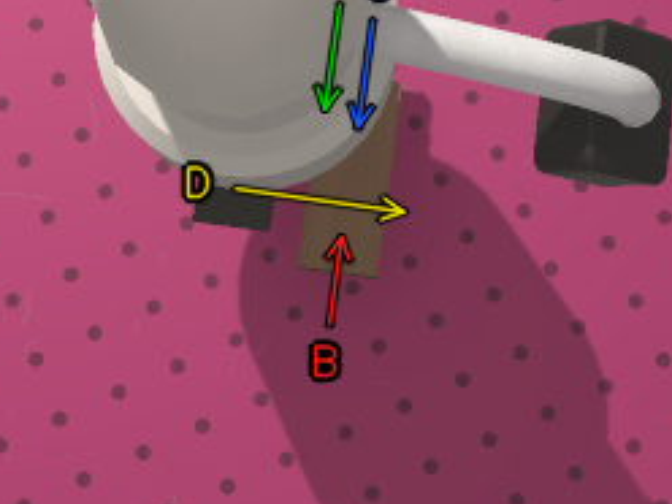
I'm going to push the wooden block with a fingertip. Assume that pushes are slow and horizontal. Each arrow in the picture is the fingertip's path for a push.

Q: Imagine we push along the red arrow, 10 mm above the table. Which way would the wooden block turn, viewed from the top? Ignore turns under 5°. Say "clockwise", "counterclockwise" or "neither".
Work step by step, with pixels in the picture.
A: The push goes from [329, 324] to [341, 237].
In the picture, it goes mostly up.
The center of mass is at [350, 176].
The push's line passes through the center of mass.
Pushing up, through the center of mass, slides it with almost no turn.
Answer: neither
